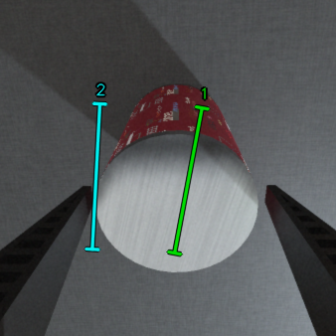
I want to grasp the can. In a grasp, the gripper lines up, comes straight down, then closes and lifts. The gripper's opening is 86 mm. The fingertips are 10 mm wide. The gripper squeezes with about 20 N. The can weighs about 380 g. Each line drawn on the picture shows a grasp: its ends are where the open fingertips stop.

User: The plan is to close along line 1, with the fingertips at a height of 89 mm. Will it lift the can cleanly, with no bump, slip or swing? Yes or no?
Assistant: Yes
